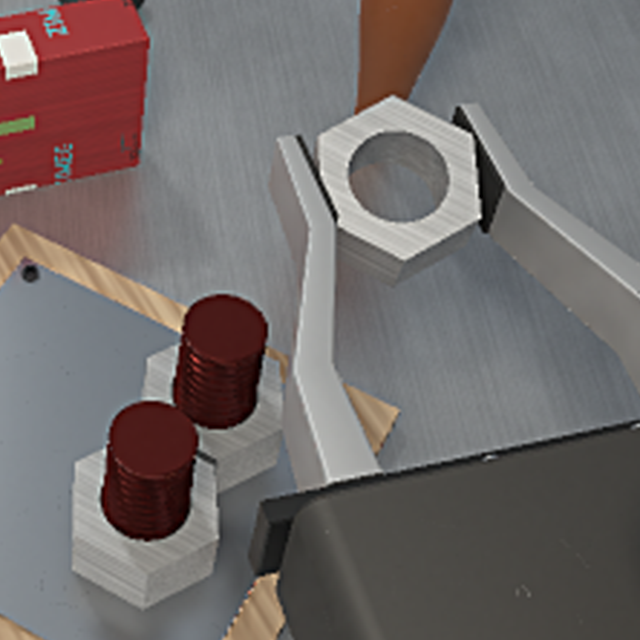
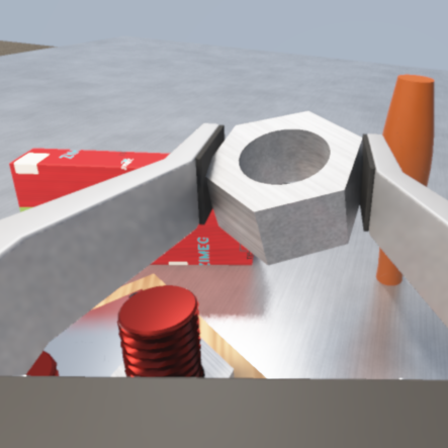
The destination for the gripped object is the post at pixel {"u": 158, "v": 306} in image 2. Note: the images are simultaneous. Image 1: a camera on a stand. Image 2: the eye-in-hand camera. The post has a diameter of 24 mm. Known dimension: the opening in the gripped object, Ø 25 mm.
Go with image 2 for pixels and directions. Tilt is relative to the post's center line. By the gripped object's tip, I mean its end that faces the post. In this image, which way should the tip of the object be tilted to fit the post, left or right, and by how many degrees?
Left, 11 degrees
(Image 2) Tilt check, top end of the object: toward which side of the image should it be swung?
Right
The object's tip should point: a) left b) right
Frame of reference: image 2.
a
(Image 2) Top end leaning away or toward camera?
toward
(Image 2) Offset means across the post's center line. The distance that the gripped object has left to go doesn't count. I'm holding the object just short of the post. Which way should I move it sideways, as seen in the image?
Left.
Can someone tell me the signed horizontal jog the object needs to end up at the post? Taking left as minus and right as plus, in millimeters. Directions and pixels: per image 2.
-41 mm
